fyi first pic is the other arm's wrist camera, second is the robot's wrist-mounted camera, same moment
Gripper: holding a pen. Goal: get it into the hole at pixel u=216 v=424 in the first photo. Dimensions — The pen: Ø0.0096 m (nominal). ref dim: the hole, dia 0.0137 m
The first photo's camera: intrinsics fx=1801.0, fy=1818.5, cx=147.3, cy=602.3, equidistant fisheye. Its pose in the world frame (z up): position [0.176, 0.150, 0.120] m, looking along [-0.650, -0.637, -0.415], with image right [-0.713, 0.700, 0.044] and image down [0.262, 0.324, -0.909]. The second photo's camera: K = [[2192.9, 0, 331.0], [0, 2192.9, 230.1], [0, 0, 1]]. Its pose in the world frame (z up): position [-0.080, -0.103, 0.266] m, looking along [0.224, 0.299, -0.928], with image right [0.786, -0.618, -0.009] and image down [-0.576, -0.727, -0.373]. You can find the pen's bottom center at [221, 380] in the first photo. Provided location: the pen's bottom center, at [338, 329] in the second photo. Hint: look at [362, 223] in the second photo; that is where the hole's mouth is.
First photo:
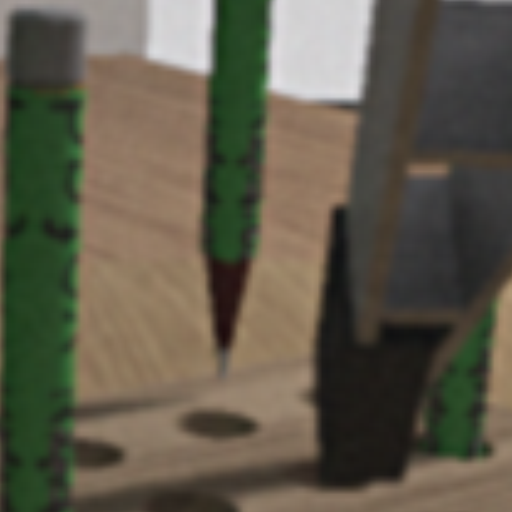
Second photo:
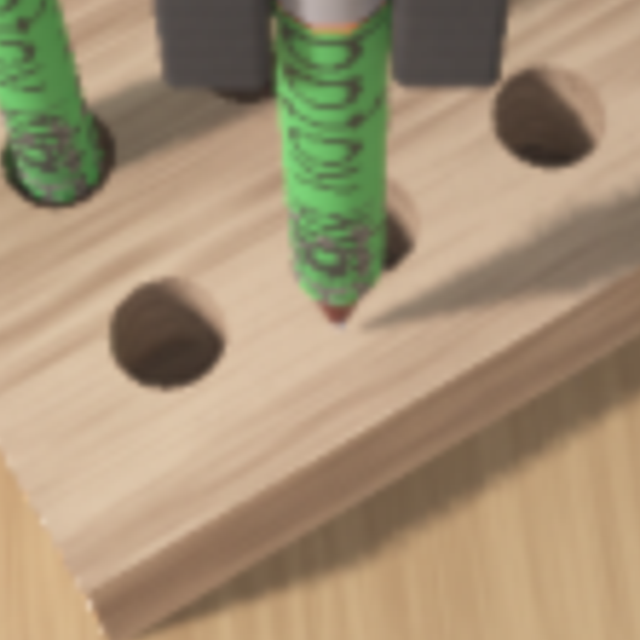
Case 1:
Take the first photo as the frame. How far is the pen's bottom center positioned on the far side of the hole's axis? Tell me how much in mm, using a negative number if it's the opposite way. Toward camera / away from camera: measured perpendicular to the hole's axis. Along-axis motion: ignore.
14
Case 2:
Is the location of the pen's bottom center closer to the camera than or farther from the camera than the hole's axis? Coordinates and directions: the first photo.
farther
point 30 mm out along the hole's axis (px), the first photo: [227, 234]
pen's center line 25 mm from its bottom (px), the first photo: [230, 229]
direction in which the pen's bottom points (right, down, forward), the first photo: [-0.04, 0.91, 0.41]
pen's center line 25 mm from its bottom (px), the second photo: [336, 248]
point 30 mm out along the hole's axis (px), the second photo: [363, 113]
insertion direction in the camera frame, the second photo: [0.01, 0.37, 0.93]
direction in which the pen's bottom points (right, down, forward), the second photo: [0.01, 0.37, 0.93]
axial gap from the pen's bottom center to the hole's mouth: 3 mm
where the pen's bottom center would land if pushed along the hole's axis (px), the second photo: [338, 336]
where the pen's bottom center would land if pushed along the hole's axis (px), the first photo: [220, 396]
